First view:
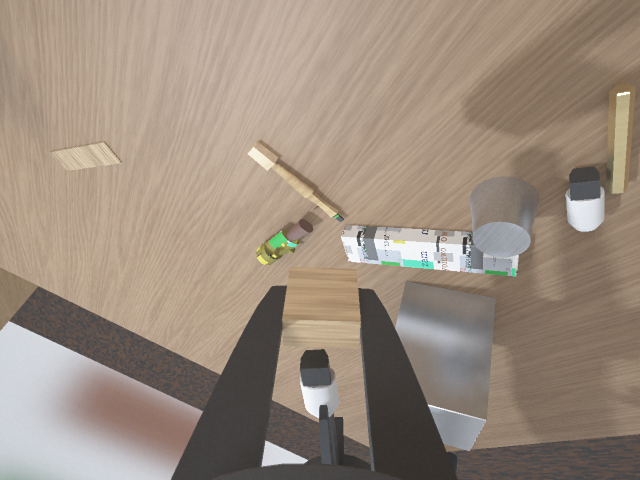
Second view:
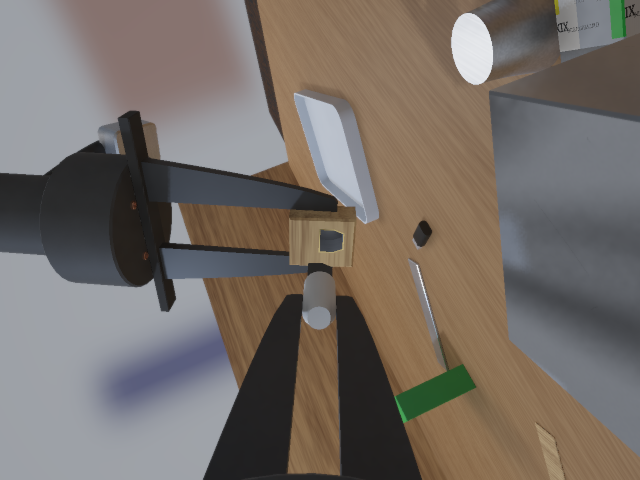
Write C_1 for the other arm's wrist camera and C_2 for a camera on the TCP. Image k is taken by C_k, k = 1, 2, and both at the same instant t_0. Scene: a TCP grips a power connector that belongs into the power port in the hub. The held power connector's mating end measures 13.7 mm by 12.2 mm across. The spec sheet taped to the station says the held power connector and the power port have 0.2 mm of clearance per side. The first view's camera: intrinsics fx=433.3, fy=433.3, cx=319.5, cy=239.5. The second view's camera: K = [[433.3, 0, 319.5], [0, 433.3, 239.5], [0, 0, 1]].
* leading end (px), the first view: [314, 358]
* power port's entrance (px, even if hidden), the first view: [326, 312]
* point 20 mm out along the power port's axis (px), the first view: [324, 343]
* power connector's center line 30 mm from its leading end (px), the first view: [321, 398]
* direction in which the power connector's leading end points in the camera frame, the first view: [-0.12, -0.85, -0.52]
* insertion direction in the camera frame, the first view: [0.02, -0.85, -0.52]
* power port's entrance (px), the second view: [331, 241]
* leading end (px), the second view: [319, 274]
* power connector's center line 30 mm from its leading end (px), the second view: [319, 306]
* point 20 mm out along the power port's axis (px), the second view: [331, 261]
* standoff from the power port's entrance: 24.8 mm
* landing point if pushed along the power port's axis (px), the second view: [320, 248]
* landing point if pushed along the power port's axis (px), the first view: [315, 320]
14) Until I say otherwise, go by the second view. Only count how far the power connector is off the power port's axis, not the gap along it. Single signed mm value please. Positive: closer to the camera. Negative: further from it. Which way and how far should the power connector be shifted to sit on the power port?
4.8
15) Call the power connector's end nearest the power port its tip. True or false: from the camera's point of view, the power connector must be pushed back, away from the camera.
False
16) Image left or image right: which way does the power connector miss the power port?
Image left
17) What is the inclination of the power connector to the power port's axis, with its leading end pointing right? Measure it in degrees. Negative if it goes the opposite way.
-0.5
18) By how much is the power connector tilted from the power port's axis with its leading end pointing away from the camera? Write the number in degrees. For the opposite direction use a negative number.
+8.1
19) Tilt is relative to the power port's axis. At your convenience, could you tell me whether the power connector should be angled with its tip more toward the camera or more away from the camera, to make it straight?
Toward
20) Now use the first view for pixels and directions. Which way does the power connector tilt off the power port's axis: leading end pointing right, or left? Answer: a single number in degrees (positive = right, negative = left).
-8.1
